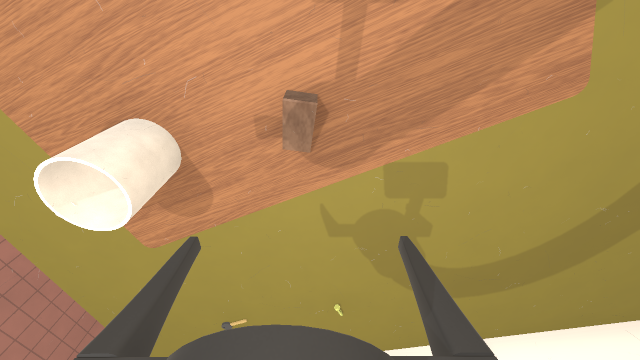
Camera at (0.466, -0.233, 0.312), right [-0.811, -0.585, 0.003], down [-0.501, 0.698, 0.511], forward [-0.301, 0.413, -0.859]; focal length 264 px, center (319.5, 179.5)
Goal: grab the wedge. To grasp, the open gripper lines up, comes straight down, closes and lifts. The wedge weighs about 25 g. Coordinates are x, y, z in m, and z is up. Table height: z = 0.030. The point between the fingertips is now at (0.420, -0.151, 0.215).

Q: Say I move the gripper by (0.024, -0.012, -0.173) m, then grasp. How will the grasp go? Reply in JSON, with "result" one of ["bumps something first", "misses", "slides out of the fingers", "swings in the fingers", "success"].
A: {"result": "success"}

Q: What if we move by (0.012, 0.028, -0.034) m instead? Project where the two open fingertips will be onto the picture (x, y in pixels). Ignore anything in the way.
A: (184, 223) and (340, 222)

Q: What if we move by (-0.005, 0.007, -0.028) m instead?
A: (219, 219) and (384, 219)
